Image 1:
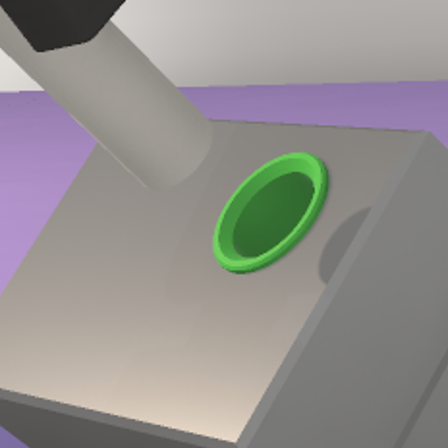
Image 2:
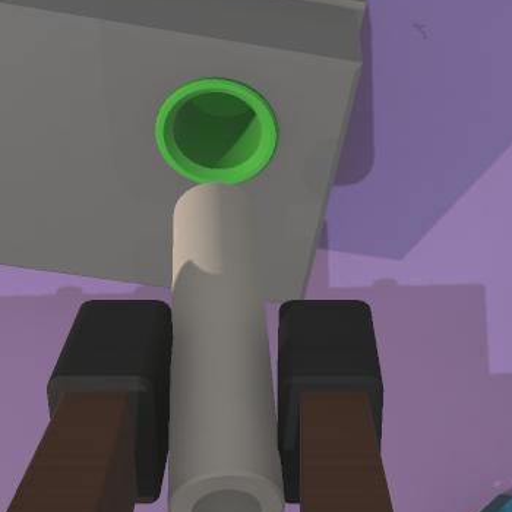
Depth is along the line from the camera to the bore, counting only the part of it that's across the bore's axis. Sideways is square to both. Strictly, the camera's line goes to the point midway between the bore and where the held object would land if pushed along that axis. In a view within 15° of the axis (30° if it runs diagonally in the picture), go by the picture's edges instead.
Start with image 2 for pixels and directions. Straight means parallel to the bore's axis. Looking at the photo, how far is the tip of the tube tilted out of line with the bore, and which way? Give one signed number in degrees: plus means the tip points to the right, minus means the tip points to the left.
-5°
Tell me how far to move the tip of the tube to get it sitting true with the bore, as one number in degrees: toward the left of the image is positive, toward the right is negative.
-5°
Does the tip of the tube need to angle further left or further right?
Further right
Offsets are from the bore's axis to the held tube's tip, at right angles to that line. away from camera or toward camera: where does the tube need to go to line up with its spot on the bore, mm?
toward camera, 3.1 mm
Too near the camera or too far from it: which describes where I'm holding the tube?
Too far from it.
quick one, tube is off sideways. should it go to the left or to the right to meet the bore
to the left
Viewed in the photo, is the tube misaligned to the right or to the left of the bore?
Right
